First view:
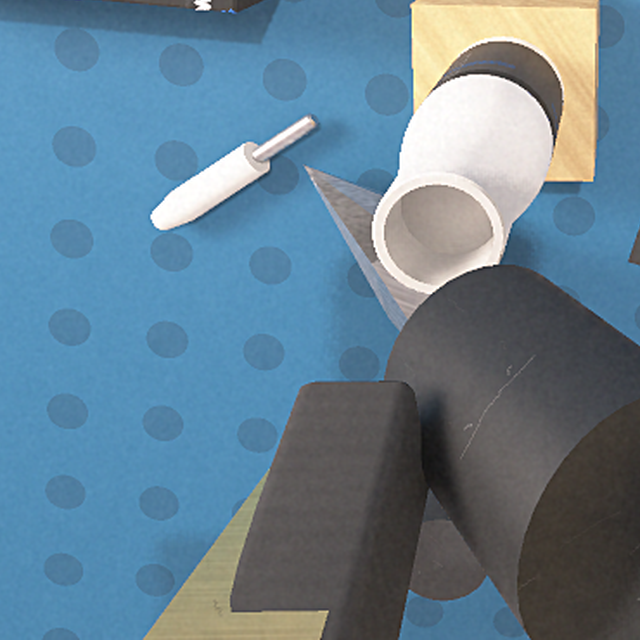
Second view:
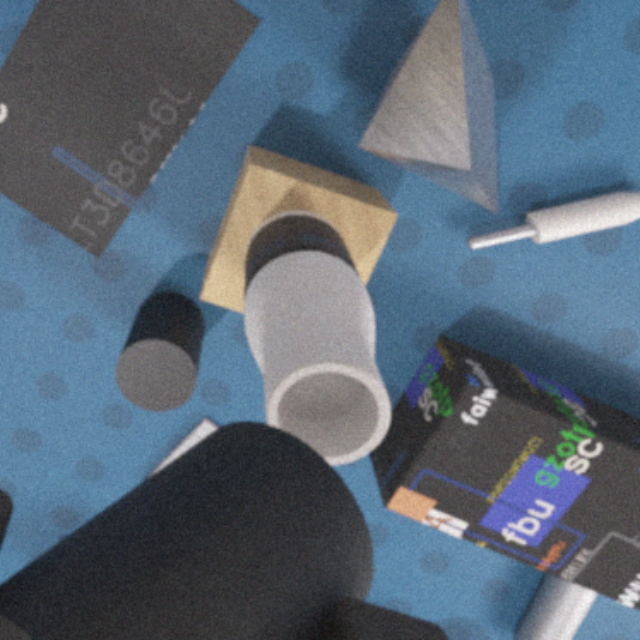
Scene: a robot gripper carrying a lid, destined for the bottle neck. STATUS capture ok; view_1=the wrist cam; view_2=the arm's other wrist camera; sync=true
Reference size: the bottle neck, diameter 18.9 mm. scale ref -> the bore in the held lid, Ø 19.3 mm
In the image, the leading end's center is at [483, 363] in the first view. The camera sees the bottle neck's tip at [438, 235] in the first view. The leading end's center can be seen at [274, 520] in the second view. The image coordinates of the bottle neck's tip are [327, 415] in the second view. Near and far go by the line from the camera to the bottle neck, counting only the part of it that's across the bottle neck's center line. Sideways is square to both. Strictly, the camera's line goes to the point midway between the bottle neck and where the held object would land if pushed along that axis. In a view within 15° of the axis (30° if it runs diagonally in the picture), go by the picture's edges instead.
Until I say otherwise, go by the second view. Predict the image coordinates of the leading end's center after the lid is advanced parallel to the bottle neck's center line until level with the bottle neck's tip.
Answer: [267, 383]
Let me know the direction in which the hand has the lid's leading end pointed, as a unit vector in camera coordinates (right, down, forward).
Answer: [0.61, -0.17, 0.77]
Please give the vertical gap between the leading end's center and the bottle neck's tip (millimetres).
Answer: 27 mm
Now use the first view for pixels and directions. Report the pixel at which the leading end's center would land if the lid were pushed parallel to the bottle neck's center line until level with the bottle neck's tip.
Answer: [513, 250]
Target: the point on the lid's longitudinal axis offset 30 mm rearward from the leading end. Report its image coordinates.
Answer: [630, 515]
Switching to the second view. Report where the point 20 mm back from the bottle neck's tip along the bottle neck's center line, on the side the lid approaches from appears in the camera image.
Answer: [348, 515]
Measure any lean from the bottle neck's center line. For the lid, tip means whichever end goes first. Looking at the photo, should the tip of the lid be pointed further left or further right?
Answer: It should be pointed further left.
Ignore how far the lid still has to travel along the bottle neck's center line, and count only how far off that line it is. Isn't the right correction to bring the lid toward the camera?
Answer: No
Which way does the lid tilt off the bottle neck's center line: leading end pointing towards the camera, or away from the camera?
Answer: Away
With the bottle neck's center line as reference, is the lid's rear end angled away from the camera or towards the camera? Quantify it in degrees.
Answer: Towards, 12°
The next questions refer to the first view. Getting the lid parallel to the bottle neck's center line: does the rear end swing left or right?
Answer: Left
